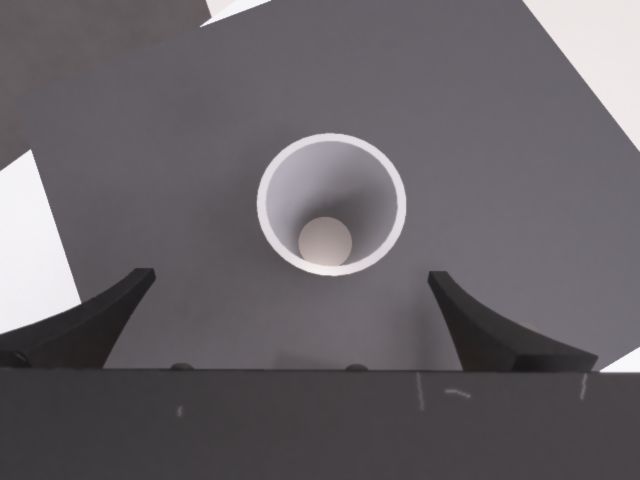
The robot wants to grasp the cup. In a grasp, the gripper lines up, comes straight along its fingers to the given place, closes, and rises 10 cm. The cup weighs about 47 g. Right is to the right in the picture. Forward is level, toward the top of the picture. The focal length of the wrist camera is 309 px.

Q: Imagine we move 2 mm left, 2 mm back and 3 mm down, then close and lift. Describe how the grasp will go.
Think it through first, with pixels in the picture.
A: Open fingertips: [153, 279] and [422, 282]
Their height above the table: 88 mm
Way in: clear.
Between the pads: nothing. They close 3 mm short of it.
Answer: The fingers miss it, and close on air.
